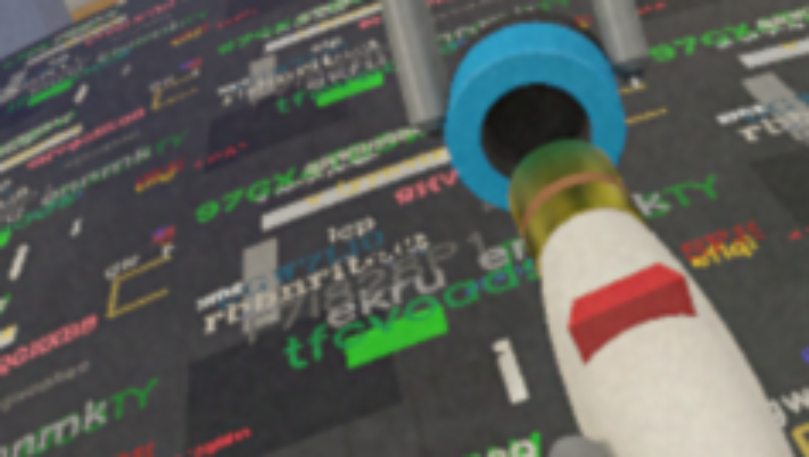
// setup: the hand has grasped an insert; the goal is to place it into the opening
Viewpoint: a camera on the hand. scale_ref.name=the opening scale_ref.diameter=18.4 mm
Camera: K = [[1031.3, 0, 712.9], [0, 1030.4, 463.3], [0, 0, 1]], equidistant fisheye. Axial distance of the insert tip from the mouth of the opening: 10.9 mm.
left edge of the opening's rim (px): (479,141)
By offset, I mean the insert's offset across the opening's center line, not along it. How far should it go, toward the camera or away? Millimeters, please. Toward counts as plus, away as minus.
+4.2 mm
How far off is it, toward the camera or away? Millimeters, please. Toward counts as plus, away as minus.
-4.2 mm
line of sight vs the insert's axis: 39.6 degrees
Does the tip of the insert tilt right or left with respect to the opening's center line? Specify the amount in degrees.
left, 12.5 degrees
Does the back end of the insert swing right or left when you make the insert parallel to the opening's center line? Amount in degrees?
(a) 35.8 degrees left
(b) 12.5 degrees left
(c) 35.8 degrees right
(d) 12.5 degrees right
b
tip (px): (560,184)
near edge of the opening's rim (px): (531,82)
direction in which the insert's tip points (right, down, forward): [-0.38, -0.75, 0.54]
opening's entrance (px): (535,135)
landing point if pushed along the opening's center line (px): (557,156)
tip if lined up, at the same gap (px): (537,161)
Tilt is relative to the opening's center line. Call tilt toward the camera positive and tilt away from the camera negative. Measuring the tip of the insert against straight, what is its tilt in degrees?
+12.6°
